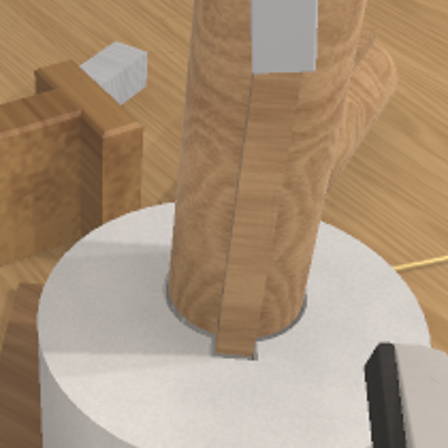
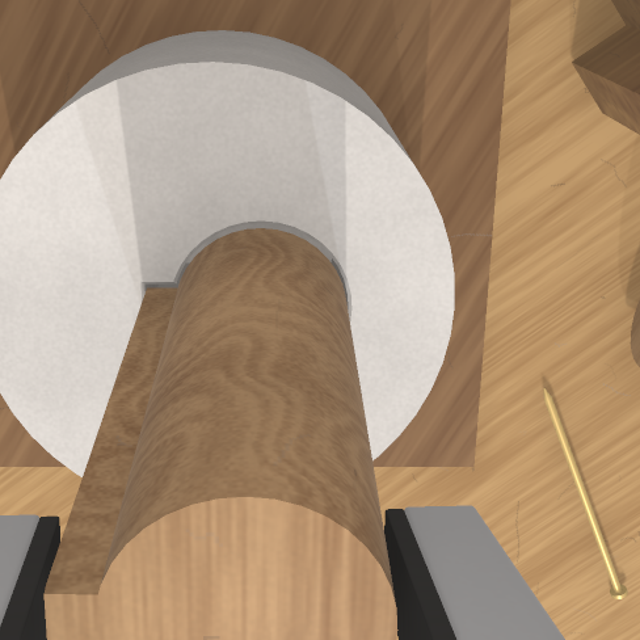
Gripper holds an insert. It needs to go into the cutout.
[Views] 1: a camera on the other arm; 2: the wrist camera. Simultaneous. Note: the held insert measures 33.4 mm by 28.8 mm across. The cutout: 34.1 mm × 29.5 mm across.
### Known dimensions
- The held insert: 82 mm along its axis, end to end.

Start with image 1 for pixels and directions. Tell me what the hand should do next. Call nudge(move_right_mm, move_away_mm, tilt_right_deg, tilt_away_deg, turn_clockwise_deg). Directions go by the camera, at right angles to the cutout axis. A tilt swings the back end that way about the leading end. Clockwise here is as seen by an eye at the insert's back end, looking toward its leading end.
nudge(0.0, 0.0, -1, 1, 0)
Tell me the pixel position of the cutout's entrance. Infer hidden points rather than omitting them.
(234, 291)
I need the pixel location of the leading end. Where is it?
(235, 289)
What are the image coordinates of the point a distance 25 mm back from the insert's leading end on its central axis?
(249, 197)
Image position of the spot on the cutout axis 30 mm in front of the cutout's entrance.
(249, 178)
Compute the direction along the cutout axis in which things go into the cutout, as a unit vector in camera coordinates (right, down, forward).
[-0.01, 0.77, 0.64]
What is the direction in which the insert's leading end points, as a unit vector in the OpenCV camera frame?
[-0.02, 0.76, 0.65]
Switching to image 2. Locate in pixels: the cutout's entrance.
(260, 308)
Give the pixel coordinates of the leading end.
(260, 310)
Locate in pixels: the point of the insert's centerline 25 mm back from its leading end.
(257, 373)
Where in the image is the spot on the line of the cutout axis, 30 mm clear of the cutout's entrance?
(261, 384)
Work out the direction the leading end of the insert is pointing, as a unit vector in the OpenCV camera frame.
[-0.01, -0.33, 0.94]
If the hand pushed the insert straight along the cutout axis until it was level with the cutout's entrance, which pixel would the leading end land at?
(260, 308)
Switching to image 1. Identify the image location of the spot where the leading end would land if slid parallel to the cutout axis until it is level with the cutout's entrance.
(235, 291)
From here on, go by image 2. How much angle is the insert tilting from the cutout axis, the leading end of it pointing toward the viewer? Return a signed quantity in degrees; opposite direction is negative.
0.9
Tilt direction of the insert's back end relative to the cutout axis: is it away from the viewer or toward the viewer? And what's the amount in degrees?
0.9 degrees away
